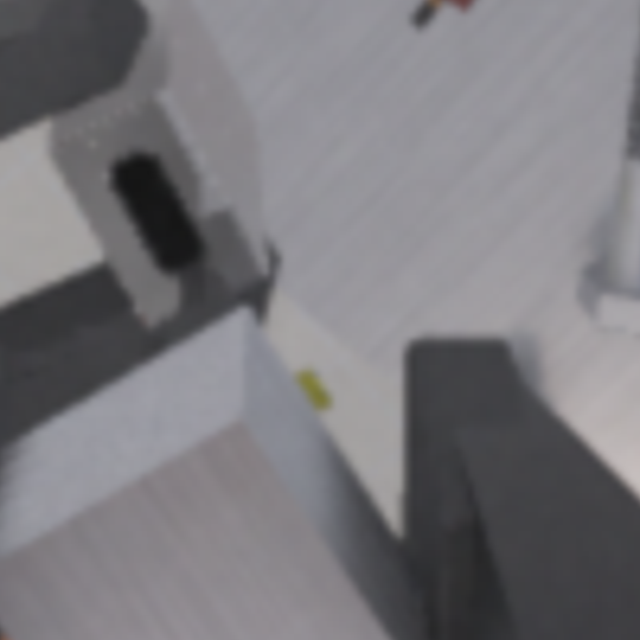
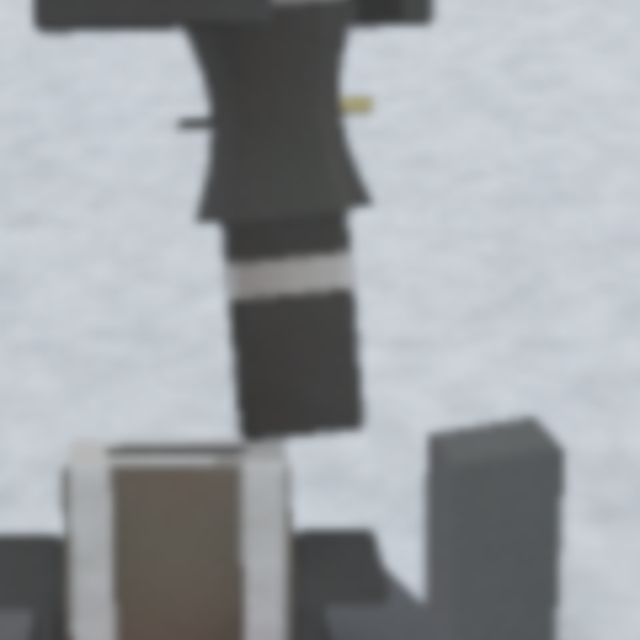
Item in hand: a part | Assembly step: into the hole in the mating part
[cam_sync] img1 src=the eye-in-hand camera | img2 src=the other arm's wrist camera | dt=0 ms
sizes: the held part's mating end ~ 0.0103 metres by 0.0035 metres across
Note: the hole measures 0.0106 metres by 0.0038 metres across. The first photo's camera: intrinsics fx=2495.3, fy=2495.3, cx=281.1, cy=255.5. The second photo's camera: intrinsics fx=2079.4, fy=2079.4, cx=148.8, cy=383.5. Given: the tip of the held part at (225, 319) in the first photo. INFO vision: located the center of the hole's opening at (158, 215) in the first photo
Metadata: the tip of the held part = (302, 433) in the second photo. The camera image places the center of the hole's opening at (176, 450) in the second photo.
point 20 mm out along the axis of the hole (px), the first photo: (155, 305)
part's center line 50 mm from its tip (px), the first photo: (211, 565)
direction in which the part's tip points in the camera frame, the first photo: [0.00, -0.28, 0.96]
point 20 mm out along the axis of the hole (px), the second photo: (171, 200)
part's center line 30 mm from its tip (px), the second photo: (271, 57)
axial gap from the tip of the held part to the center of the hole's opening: 1 mm
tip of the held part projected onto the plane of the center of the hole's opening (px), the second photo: (302, 446)
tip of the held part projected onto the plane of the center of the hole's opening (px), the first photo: (225, 314)

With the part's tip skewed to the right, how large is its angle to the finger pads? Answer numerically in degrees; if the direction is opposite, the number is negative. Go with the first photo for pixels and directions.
1.7

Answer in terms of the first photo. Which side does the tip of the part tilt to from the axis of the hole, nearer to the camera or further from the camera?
further

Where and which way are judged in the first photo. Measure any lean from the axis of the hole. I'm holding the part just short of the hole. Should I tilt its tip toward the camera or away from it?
Toward the camera.

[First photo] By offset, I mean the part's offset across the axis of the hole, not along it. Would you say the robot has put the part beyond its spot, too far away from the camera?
Yes

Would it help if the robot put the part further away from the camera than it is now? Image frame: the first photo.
No

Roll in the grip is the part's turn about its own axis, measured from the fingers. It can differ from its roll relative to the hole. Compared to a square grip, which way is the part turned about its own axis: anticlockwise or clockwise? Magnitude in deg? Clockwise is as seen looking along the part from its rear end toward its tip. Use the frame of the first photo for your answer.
anticlockwise, 31.6°

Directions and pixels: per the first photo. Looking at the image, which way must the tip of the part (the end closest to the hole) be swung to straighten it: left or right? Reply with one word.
left

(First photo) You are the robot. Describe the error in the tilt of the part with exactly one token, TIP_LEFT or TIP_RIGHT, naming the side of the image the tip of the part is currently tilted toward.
TIP_RIGHT

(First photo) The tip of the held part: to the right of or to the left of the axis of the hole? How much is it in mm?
right, 5 mm

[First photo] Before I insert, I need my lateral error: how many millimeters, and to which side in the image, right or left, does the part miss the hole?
5 mm, right

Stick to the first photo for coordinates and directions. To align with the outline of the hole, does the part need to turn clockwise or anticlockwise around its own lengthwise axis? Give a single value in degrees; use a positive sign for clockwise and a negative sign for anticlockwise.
5.1
